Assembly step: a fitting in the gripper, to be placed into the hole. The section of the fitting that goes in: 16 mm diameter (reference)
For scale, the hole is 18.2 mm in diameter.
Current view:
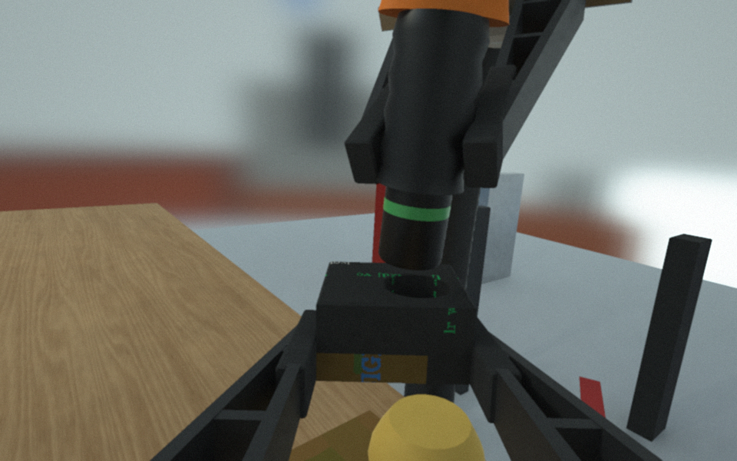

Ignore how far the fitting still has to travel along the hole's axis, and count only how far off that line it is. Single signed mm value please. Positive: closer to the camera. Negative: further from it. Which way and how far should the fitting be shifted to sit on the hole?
-8.0
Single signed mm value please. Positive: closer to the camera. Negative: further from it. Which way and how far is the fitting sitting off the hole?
8.0
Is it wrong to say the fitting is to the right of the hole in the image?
Yes
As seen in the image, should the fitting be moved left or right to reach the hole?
Right
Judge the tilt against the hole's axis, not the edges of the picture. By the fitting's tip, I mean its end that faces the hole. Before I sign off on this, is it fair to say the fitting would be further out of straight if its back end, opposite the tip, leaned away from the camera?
No
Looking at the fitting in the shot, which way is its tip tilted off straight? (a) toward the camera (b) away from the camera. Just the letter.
b
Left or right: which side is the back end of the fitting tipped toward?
Right
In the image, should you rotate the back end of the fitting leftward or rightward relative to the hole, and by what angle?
Leftward, 4.9°
